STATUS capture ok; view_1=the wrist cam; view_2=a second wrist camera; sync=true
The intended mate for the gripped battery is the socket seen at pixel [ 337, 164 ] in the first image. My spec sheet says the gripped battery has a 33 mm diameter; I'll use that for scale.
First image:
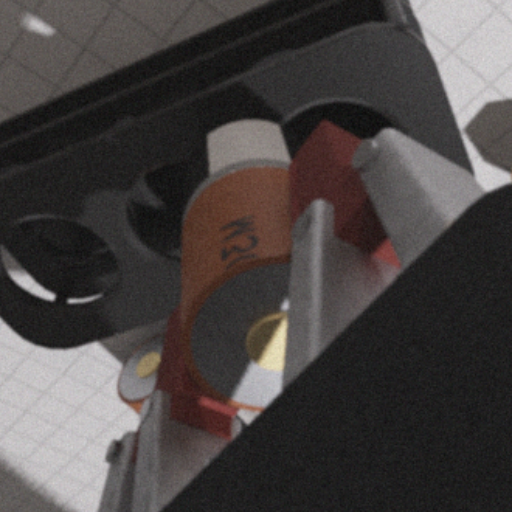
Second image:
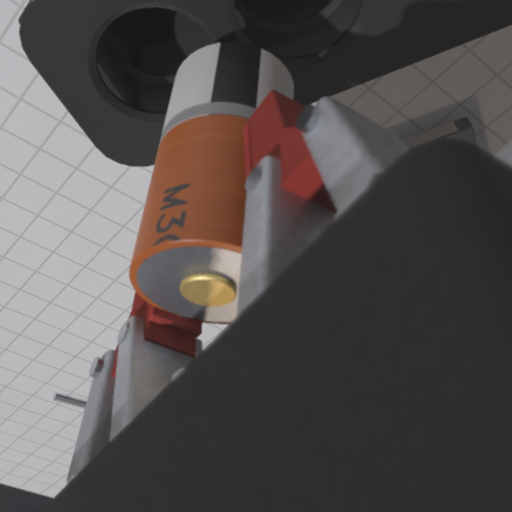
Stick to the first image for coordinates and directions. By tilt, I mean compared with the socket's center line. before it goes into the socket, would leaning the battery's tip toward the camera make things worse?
no

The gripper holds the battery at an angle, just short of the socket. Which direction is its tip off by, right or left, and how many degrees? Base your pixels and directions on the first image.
Left, 7 degrees

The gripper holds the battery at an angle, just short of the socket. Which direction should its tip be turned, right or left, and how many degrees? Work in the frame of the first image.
Right, 7 degrees

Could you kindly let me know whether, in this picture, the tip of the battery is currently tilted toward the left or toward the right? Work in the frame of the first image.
The tip is tilted toward the left.

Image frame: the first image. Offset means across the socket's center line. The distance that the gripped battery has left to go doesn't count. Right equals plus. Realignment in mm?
22.0 mm

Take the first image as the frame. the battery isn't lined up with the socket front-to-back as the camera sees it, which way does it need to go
back, away from the camera

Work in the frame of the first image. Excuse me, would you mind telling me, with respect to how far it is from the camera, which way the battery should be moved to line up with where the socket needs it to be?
Farther from the camera

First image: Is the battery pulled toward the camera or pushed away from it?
pulled
